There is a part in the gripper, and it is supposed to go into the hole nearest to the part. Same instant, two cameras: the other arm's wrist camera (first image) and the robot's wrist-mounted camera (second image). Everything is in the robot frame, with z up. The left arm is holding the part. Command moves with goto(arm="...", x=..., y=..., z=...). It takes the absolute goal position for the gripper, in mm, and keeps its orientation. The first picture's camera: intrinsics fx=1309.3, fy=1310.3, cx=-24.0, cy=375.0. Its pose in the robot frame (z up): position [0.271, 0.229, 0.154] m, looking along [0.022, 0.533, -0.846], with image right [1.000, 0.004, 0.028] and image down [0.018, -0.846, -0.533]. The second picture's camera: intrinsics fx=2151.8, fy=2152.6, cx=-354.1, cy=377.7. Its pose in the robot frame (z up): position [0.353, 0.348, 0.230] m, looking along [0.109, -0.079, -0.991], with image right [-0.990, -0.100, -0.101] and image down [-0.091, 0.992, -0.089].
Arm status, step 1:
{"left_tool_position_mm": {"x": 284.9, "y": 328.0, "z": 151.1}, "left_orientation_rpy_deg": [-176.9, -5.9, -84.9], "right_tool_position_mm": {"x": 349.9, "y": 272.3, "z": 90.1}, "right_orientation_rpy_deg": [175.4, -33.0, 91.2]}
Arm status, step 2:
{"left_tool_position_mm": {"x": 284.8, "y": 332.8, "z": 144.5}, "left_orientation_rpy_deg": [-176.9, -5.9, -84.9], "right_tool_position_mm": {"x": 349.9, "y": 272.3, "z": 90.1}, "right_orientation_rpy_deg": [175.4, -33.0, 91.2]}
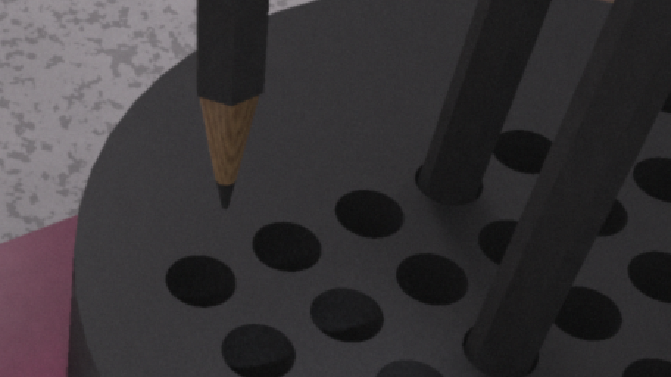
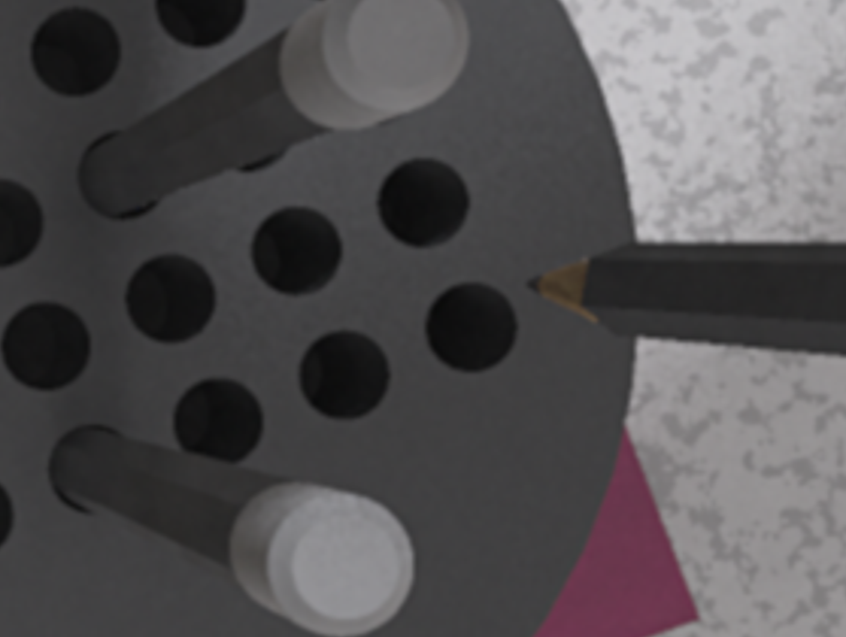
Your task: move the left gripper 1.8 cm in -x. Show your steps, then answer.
Now at {"x": 284.8, "y": 332.8, "z": 144.5}
Move by {"x": -18.0, "y": 0.0, "z": 0.0}
x: 284.8 - 18.0 = 266.8
y: 332.8 + 0.0 = 332.8
z: 144.5 + 0.0 = 144.5
So: goto(arm="left", x=266.8, y=332.8, z=144.5)
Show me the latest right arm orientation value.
[175.4, -33.0, 91.2]
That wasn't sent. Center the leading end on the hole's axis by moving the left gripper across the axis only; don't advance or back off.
goto(arm="left", x=284.4, y=336.2, z=144.1)
